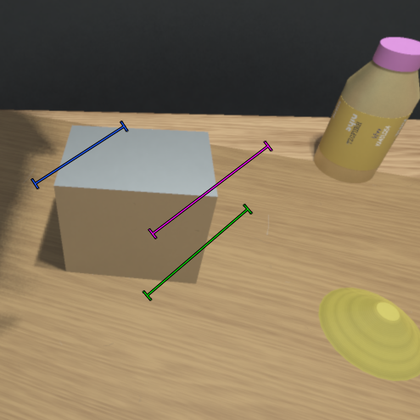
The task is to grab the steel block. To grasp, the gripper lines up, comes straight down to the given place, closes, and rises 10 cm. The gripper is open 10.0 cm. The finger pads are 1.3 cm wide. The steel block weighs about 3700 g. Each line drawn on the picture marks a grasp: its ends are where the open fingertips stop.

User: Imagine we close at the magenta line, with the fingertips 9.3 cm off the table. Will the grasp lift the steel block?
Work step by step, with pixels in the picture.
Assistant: Open fingertips: (152, 233) and (268, 146)
Way in: clear.
Between the pads: nothing. They close 0.7 cm short of it.
Answer: No
